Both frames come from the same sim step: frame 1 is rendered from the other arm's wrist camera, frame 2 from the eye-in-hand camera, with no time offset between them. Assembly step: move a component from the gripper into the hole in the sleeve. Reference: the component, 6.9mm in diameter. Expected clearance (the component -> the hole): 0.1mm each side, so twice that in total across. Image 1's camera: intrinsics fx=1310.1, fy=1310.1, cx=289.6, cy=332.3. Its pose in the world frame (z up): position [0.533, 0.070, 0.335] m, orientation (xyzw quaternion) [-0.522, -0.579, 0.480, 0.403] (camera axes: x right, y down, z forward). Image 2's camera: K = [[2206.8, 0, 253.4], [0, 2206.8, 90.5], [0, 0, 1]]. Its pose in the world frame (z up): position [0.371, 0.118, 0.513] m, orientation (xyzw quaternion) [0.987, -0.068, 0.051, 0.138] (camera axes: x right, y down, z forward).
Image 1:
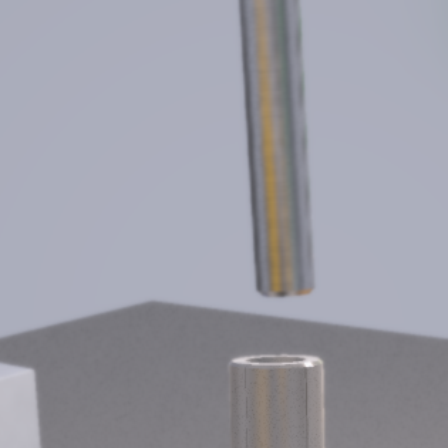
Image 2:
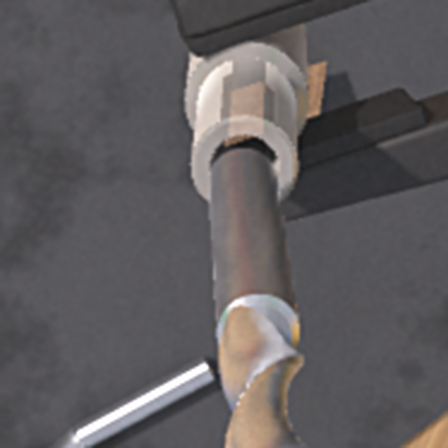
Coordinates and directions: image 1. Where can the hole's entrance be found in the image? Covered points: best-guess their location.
(275,359)
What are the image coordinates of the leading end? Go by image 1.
(286,294)
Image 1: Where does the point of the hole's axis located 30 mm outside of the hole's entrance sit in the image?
(270,97)
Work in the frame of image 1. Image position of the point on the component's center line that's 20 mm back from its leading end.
(276,118)
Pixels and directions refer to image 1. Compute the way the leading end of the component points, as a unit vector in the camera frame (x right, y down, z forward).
[0.06, 0.99, 0.13]
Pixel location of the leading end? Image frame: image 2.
(242,178)
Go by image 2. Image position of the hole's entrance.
(244,167)
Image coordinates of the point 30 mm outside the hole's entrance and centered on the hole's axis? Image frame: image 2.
(240,274)
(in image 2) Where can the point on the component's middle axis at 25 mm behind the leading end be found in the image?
(252,277)
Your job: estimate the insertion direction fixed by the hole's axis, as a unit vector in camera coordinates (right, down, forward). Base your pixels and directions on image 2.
[0.01, -0.28, 0.96]
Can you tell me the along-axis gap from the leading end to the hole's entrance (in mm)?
7.6
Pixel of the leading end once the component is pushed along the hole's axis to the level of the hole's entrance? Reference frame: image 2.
(243,154)
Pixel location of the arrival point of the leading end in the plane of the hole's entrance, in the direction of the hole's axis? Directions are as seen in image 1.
(287,359)
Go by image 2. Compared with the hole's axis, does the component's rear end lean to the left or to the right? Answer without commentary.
Right
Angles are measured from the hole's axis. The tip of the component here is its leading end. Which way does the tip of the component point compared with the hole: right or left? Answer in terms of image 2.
Left
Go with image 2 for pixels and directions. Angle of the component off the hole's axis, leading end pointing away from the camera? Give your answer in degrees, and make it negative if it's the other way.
-1
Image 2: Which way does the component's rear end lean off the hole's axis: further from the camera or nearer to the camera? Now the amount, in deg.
1° further
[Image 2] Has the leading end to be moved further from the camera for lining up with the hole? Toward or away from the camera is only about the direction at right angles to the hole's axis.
Yes
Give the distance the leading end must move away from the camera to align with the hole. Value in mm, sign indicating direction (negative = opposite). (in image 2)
1.4
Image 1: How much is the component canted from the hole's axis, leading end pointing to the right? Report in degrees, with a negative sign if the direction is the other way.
2
